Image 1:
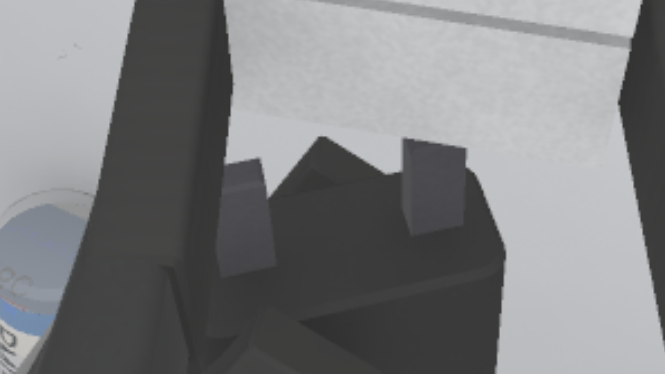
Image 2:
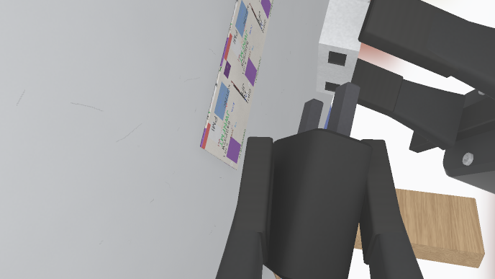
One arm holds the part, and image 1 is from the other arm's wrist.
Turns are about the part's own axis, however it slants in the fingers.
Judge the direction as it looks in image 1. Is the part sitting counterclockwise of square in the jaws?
yes
